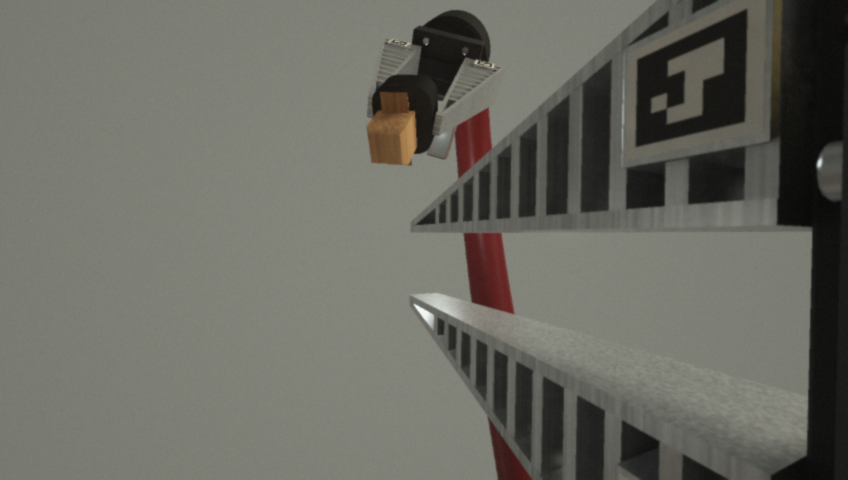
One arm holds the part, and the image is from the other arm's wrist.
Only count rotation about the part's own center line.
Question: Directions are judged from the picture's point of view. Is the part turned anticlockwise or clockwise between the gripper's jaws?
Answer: Anticlockwise
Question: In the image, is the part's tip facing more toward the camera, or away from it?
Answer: Toward
